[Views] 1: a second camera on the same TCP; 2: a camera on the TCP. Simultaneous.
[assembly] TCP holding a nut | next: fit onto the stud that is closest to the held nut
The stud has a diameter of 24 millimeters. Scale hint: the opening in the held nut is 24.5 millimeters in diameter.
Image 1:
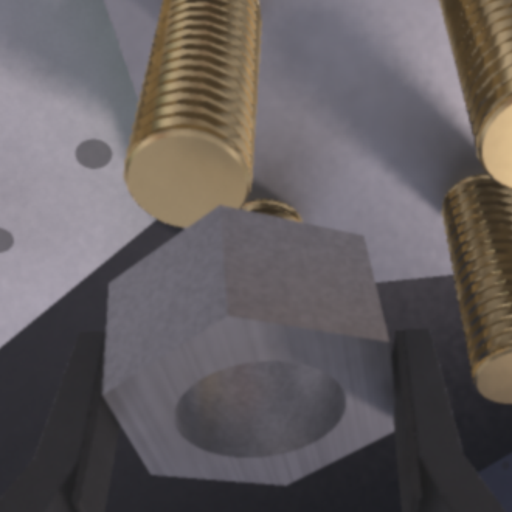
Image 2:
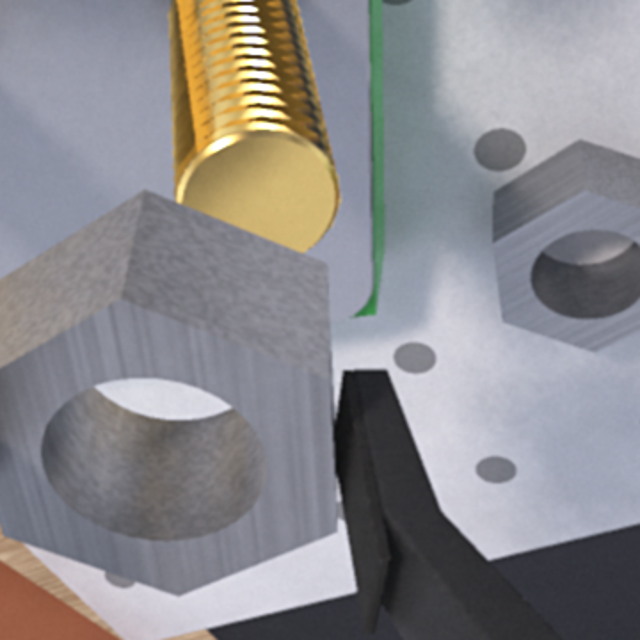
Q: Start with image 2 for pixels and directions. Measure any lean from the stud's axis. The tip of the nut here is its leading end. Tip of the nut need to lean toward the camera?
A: Yes
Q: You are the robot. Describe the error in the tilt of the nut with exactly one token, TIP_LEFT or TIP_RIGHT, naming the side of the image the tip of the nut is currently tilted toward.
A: TIP_RIGHT
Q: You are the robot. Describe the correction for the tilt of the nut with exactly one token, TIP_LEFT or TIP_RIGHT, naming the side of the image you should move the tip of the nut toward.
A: TIP_LEFT
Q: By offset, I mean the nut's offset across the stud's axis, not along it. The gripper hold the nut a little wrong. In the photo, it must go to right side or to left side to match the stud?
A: Right side
